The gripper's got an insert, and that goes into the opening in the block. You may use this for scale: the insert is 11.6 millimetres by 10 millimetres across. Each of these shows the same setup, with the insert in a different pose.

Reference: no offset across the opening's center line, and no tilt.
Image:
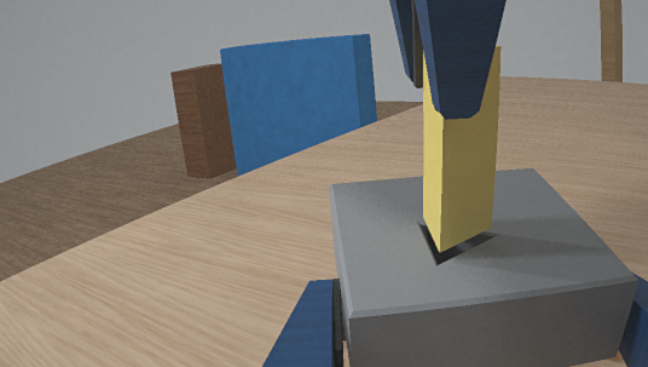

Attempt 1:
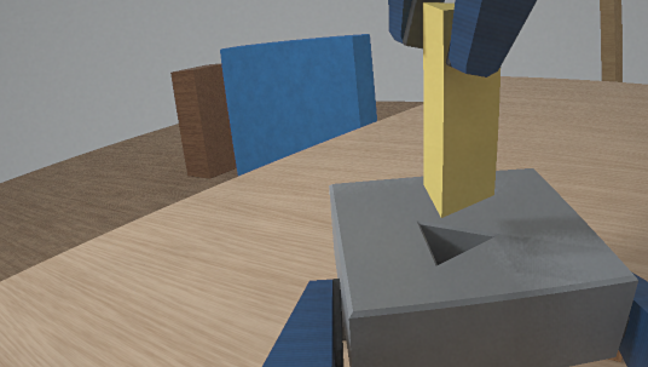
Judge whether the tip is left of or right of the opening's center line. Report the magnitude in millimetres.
0.1 mm right
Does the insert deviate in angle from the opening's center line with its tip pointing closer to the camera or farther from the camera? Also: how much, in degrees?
0°
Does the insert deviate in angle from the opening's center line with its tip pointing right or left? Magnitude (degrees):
0°
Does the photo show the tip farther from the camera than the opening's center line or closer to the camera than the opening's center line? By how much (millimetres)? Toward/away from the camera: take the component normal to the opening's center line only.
0.0 mm
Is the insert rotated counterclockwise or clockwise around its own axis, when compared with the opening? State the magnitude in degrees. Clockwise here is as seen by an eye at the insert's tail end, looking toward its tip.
0°
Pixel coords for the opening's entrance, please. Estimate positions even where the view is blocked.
(451, 239)
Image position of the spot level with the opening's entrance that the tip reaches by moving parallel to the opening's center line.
(451, 239)
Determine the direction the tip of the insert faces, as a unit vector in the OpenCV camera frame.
[0.06, 0.88, 0.48]

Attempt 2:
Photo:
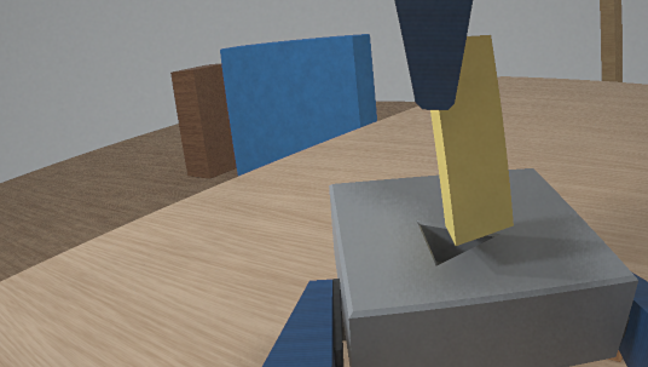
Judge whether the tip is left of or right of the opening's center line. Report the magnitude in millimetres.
3.2 mm right
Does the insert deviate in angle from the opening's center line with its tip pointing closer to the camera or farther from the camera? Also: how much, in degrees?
13° closer
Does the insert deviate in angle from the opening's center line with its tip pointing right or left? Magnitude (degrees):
9° right
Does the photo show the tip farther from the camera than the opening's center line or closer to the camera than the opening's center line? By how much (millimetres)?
2.2 mm closer
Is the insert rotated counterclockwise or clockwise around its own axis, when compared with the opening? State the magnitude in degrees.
6° clockwise
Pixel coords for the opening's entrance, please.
(451, 239)
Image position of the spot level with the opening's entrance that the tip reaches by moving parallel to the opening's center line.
(470, 247)
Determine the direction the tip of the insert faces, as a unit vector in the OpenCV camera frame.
[0.16, 0.96, 0.24]
